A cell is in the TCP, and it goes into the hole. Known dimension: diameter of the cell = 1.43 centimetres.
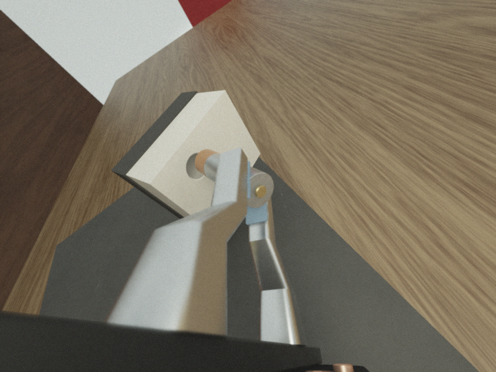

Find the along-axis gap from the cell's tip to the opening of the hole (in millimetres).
9.3 mm
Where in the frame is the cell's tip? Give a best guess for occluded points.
(206, 161)
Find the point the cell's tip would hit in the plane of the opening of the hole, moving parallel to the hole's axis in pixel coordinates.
(196, 159)
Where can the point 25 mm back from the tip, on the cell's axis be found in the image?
(228, 173)
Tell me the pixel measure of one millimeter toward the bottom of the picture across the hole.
1.7
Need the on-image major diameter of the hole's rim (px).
26 px
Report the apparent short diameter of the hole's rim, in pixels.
21 px
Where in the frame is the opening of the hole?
(197, 166)
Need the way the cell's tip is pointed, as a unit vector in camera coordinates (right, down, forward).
[-0.55, -0.31, 0.78]
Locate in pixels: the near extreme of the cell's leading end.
(195, 158)
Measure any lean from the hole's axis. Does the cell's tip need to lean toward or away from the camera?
It needs to lean toward the camera.
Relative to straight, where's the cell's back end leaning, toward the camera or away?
It's leaning toward the camera.
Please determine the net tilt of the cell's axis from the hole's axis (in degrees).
17.5°
